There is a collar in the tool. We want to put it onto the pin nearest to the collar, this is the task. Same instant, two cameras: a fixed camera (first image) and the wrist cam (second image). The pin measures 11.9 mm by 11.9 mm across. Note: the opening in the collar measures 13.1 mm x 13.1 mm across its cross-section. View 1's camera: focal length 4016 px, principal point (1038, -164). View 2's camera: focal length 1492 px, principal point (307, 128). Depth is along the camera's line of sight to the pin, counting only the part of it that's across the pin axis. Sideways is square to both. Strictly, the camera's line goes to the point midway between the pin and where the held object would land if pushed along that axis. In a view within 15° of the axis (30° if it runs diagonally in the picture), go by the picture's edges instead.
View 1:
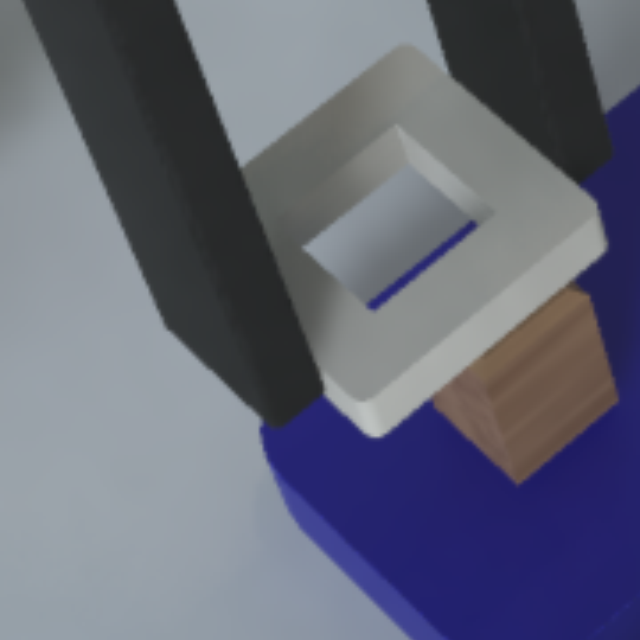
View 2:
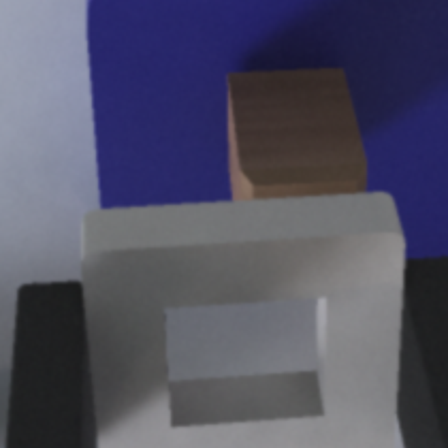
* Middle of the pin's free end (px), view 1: (491, 291)
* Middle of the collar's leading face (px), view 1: (398, 255)
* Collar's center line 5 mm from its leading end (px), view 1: (386, 221)
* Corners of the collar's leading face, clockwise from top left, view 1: (183, 263), (418, 78), (614, 246), (376, 444)
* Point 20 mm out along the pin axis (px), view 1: (449, 160)
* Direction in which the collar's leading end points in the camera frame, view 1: [0.07, 0.63, 0.77]
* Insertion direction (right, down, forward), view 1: [0.07, 0.63, 0.77]
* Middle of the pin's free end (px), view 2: (304, 225)
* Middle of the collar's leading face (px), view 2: (241, 319)
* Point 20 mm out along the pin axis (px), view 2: (331, 369)
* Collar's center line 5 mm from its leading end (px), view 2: (246, 357)
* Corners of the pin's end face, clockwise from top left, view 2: (253, 186), (356, 180), (353, 262), (253, 268)
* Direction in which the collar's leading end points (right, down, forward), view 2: [-0.11, -0.55, 0.83]
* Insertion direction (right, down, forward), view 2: [-0.11, -0.55, 0.83]
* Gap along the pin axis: 13.3 mm
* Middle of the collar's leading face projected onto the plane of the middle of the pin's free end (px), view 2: (231, 226)
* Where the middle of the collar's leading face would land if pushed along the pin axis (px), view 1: (427, 340)
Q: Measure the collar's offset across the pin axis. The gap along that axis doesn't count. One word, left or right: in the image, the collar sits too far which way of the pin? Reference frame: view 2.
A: left
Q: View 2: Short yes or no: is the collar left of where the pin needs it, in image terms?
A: Yes
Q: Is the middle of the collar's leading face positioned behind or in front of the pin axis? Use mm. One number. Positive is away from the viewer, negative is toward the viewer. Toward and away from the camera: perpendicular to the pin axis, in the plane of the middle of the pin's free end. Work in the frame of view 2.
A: -1.1
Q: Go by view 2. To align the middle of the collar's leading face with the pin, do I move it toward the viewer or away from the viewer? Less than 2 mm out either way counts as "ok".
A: ok
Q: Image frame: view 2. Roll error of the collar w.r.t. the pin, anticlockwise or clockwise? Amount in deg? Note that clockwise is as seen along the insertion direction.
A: 0°
